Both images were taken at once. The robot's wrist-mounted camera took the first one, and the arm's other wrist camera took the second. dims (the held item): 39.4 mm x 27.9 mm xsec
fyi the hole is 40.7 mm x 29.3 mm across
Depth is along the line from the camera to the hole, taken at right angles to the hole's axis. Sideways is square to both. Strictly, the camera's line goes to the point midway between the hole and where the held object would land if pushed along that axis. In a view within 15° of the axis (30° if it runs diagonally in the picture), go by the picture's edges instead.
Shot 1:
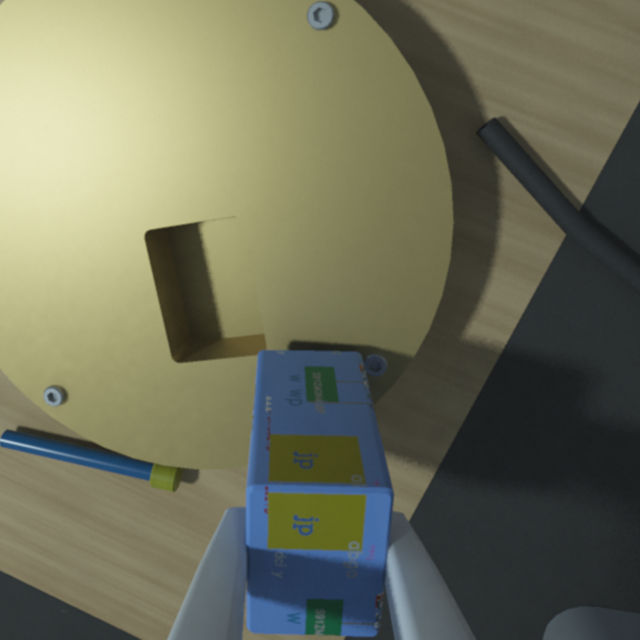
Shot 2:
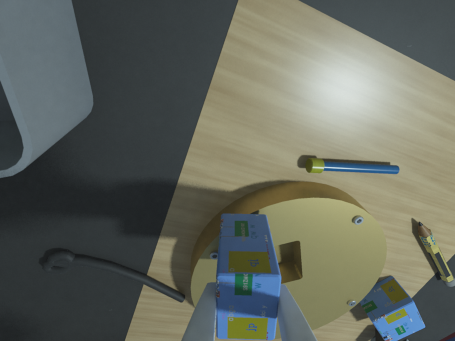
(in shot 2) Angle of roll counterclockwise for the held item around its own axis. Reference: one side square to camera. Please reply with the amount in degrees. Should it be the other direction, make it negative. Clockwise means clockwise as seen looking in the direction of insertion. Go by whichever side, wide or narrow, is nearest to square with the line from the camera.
-5
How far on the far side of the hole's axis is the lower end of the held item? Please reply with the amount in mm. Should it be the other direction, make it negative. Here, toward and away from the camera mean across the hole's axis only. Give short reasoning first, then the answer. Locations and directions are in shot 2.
Shot 2: leading end at (243, 240), hole at (281, 265)
Shot 1: leading end at (307, 411), hole at (205, 292)
Let g be the gap along the axis, d the offset away from shot 2's camera, and s the offset to the right in shot 2
s ≈ -19.4 mm
In shot 2 it looks -21.6 mm out along the axis: 0.78 g + 0.62 d + 0.04 s = -21.6
In shot 1 it looks 43.7 mm across the axis (right is positive): -0.87 d - 0.49 s = 43.7
Solving: g = 4.5 mm, d = -39.3 mm
=> -39.3
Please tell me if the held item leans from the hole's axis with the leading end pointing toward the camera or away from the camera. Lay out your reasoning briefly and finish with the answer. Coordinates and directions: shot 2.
Leading end at (243, 240)
50 mm back along its center line: (246, 307)
If it were straight, that would be at (263, 315)
The difference has a component of 11.1 px toward the camera
At about 1.33 px/mm, that's 11.1 / 1.33 = 8.3 mm
Its rear end leans asin(8.3 / 50) = 10° that way, so its leading end points away from the camera
=> away
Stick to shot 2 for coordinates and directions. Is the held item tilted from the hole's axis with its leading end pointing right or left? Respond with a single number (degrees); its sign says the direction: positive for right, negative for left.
+6
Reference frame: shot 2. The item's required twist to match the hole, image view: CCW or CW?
CCW
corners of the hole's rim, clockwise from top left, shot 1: (142, 230), (241, 214), (268, 354), (172, 364)
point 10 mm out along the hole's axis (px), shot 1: (194, 303)
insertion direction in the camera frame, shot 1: [0.18, -0.23, 0.96]
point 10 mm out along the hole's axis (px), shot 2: (286, 276)
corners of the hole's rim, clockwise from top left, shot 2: (258, 249), (300, 239), (302, 278), (265, 287)
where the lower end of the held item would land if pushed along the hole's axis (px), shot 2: (241, 235)
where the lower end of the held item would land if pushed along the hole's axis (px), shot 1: (309, 403)
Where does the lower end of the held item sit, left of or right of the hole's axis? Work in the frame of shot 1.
right
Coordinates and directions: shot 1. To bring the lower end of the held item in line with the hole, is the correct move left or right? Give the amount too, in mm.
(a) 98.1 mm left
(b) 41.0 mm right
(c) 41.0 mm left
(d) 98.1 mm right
c
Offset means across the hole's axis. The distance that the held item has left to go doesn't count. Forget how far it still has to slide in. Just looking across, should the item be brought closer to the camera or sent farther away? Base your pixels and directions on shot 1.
closer
